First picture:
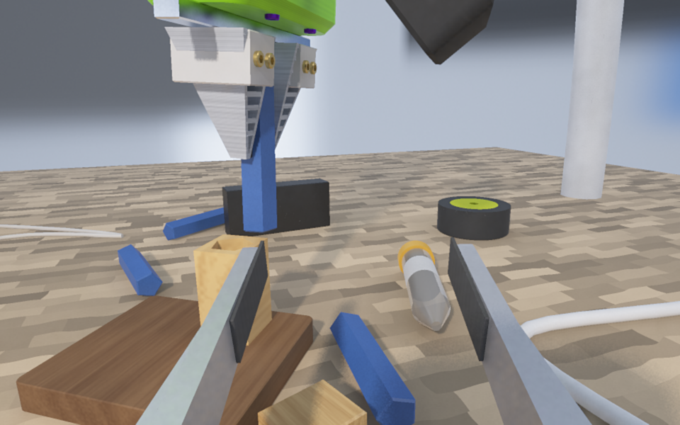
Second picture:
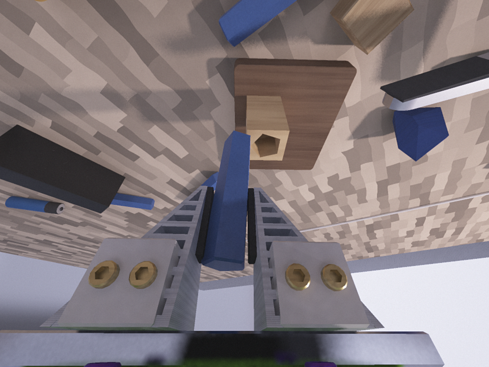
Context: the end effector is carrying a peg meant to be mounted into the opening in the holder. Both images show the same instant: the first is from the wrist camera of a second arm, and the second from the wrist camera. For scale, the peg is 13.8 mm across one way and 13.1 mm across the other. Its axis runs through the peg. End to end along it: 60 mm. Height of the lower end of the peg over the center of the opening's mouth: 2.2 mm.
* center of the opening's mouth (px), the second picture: (266, 146)
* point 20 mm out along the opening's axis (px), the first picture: (228, 194)
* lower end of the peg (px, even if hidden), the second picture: (238, 141)
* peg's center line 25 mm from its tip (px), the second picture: (234, 178)
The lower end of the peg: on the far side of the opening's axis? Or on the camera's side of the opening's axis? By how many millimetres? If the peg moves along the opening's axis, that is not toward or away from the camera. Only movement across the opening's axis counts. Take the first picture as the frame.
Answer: 10.4 mm to the far side
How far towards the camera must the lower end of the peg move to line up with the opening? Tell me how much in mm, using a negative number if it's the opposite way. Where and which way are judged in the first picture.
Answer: 10.4
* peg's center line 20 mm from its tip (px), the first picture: (258, 181)
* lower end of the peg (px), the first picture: (259, 229)
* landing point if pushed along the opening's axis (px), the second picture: (239, 138)
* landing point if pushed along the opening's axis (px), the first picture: (259, 234)
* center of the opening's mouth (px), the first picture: (232, 244)
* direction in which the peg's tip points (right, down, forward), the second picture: [0.05, -0.77, 0.63]
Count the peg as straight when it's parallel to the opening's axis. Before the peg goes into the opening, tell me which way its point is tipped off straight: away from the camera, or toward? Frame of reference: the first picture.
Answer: Toward
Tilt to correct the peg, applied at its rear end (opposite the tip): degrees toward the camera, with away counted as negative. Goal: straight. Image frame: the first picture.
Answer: 2.3°
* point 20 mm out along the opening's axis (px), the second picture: (269, 173)
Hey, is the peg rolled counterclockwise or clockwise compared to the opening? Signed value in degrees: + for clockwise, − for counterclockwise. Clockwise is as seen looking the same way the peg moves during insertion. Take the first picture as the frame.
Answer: -1.7
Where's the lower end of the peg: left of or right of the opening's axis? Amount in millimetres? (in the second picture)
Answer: 14.1 mm left
